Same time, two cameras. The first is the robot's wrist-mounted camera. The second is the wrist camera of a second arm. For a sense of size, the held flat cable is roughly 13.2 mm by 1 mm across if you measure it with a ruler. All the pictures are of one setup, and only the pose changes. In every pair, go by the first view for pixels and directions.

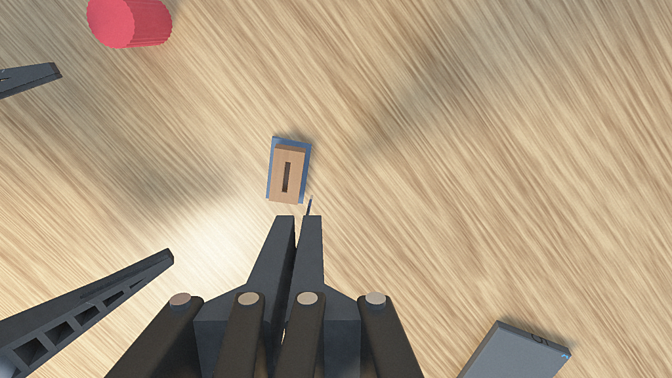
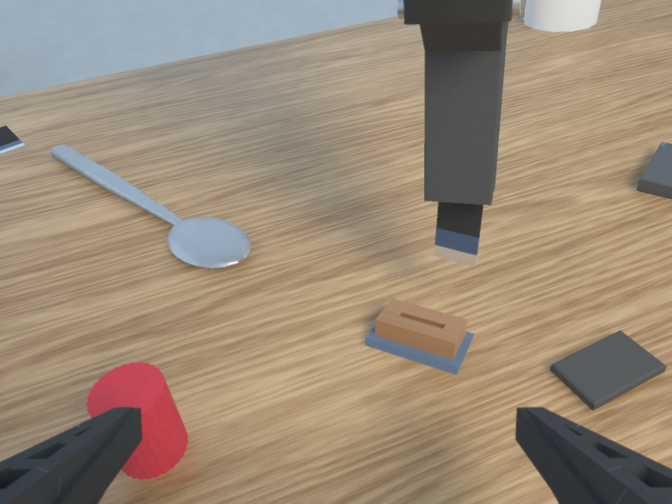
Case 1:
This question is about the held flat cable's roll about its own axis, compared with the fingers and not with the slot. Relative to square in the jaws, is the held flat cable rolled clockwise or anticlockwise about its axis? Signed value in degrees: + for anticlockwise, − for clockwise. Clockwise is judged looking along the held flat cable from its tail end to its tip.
-12.1

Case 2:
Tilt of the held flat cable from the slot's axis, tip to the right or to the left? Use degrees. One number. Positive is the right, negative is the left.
3.2

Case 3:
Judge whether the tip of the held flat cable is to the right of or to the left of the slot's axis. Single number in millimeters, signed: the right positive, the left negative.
12.5

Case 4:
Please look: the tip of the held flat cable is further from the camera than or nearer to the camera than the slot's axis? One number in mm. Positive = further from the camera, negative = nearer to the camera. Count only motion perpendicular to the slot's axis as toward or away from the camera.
4.2

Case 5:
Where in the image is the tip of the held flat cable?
(309, 209)

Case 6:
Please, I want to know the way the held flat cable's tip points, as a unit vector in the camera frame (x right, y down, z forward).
[0.06, -0.41, 0.91]

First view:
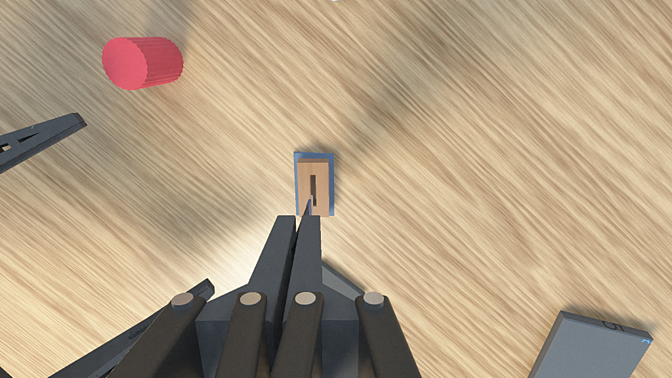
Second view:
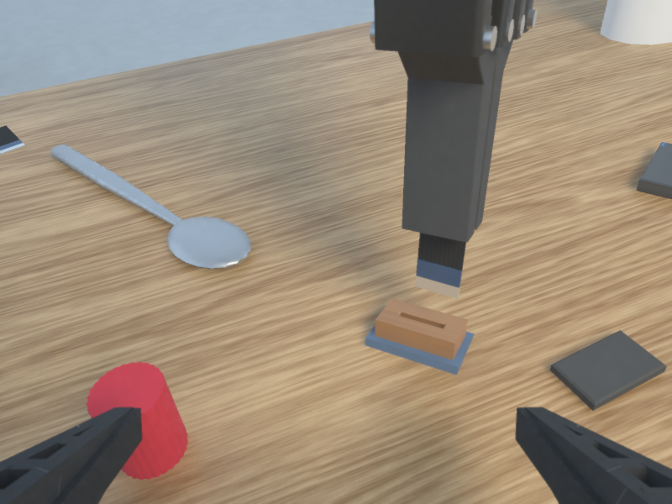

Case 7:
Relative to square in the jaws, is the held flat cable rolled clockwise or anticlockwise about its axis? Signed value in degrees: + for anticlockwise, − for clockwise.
0.1

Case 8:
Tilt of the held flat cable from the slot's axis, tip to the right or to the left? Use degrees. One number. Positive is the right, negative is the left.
3.7

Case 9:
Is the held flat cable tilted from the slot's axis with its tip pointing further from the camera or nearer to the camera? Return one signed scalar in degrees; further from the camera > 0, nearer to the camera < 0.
-2.6

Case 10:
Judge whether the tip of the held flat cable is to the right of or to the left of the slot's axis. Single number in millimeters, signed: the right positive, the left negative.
1.1

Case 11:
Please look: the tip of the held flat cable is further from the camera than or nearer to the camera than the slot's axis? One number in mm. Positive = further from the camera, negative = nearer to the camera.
3.6

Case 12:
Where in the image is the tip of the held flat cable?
(312, 209)

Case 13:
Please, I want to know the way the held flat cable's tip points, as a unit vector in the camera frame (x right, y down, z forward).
[0.10, -0.40, 0.91]
